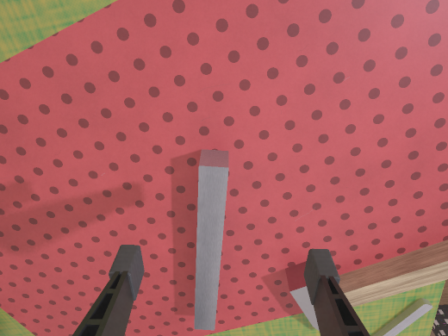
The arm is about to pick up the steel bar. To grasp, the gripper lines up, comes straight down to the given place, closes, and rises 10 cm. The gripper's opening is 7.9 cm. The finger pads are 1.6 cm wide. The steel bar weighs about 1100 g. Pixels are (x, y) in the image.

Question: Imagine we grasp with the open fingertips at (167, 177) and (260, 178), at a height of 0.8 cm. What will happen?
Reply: It swings in the fingers, since they grip too far from its center of mass.
